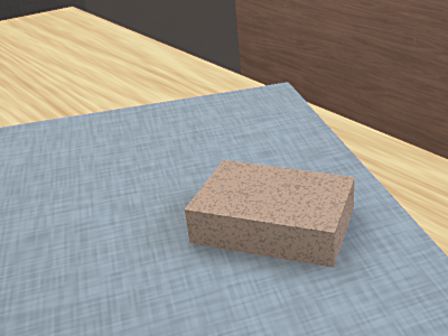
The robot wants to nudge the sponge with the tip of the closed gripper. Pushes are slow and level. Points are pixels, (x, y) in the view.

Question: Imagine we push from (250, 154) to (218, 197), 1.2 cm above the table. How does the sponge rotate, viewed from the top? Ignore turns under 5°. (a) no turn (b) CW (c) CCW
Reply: c
